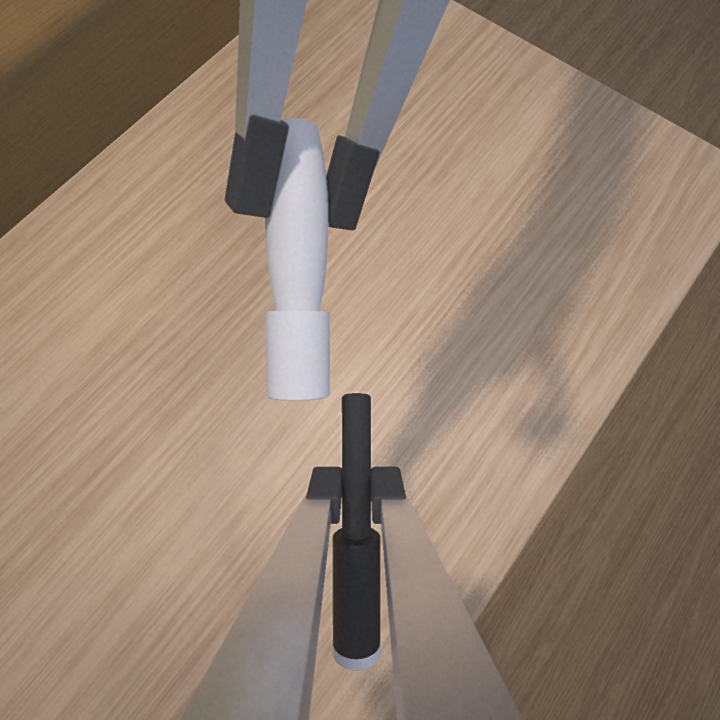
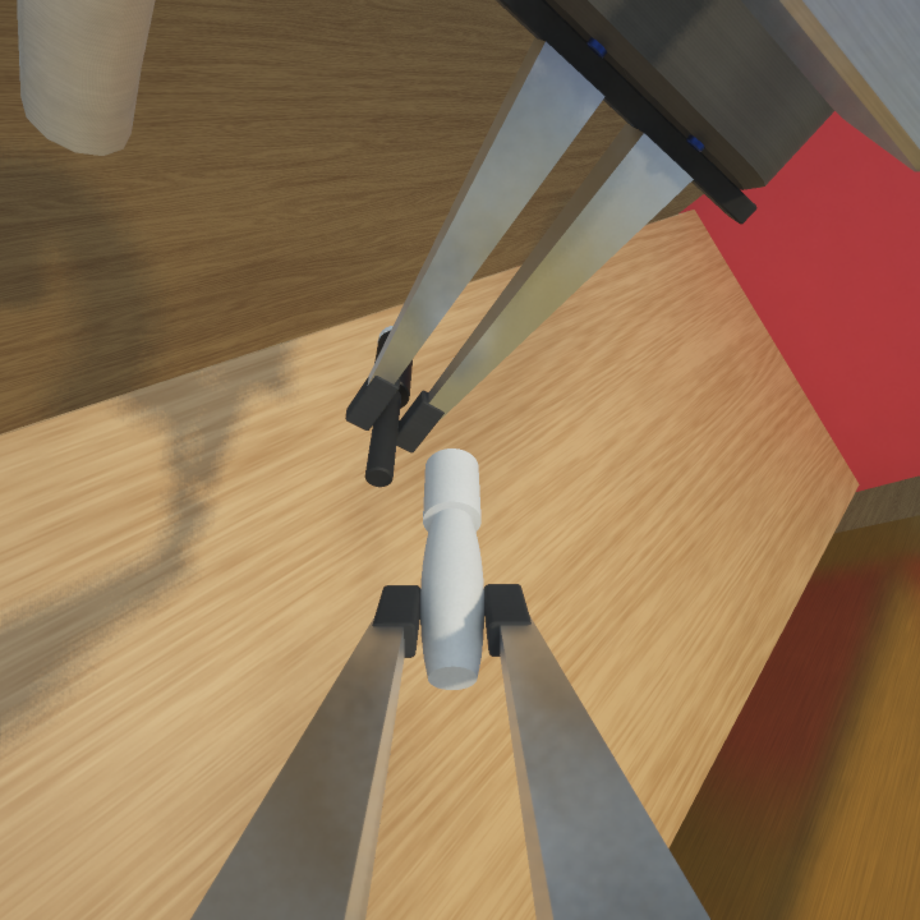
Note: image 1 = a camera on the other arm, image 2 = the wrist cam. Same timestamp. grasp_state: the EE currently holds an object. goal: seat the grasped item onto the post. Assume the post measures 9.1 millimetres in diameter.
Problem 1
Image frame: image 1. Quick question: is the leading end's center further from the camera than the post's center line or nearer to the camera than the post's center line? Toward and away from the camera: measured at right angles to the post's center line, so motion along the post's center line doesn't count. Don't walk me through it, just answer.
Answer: Nearer
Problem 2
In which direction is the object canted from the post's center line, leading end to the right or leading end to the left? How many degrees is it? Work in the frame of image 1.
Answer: 0.0°
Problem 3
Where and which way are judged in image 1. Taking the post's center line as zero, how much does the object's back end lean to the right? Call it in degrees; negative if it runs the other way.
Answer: 0.0
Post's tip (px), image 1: (356, 394)
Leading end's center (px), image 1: (298, 395)
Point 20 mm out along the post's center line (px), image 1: (356, 330)
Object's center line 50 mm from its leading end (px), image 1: (296, 202)
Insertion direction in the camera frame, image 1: [0.00, 1.00, 0.08]
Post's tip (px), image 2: (378, 478)
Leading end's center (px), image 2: (451, 467)
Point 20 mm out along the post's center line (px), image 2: (372, 526)
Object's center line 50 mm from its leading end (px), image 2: (452, 607)
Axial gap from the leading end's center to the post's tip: 2.8 mm
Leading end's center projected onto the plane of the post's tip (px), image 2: (451, 461)
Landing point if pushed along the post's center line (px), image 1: (298, 406)
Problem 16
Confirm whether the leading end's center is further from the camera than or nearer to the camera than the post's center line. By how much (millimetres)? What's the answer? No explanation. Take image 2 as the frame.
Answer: Nearer, 9.6 mm
